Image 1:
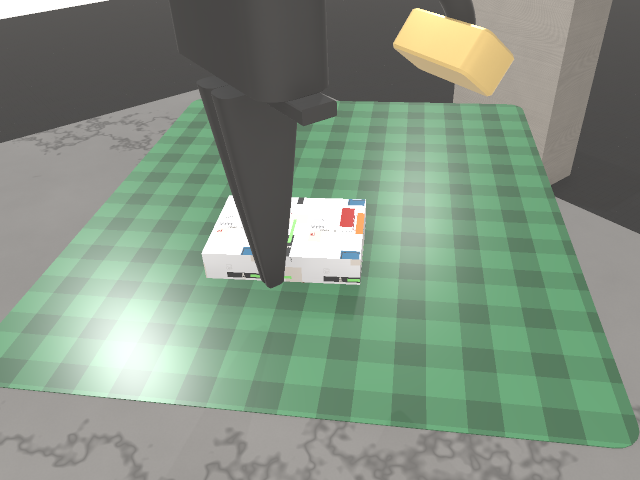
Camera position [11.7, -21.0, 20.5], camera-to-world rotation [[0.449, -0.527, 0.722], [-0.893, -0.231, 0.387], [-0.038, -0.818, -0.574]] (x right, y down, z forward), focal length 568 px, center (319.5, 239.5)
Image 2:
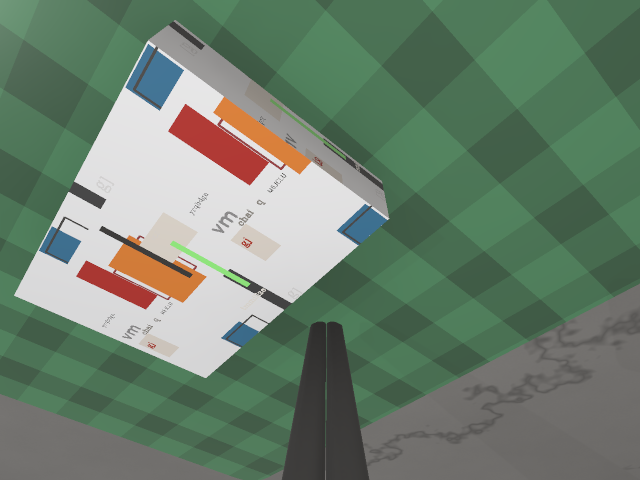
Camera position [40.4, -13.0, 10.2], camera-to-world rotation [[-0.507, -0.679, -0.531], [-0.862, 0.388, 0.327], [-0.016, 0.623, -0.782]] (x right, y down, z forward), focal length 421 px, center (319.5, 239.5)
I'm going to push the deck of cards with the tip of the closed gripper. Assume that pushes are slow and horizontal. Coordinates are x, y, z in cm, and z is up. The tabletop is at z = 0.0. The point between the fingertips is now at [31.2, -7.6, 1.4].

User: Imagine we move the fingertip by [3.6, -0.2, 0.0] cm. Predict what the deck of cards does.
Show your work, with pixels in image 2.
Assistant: The push goes from [326, 329] to [265, 252].
In image 2, it goes mostly up.
The center of mass is at [194, 239]. Projected to the push's height, it's at [189, 250].
The push's line passes right of the center of mass.
Pushing up, right of the center of mass, turns it counterclockwise.
Answer: It slides, and turns counterclockwise by about 20° (seen from above).
